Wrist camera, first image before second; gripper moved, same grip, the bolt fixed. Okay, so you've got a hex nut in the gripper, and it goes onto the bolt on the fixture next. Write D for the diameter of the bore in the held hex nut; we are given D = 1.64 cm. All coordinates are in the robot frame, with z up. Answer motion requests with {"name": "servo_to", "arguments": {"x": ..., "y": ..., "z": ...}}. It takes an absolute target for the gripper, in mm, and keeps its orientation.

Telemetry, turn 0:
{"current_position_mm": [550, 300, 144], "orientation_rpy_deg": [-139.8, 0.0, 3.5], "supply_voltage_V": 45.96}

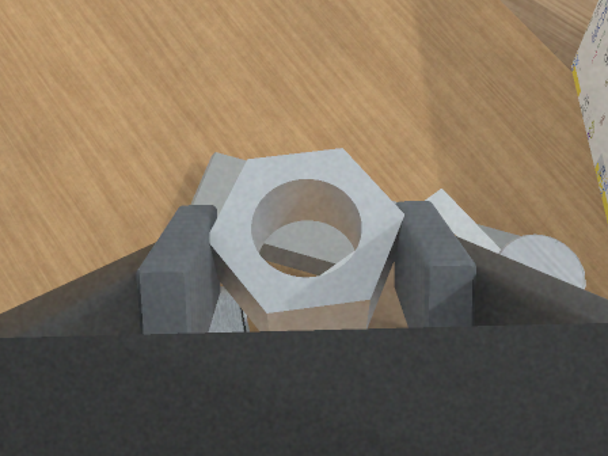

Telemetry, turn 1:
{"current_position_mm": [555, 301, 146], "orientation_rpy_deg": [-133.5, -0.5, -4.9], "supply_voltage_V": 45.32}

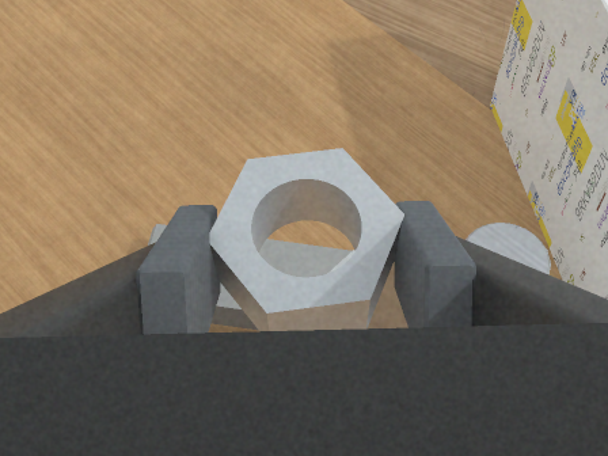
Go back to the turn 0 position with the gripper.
{"name": "servo_to", "arguments": {"x": 550, "y": 300, "z": 144}}
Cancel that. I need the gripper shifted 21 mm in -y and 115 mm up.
{"name": "servo_to", "arguments": {"x": 555, "y": 280, "z": 261}}
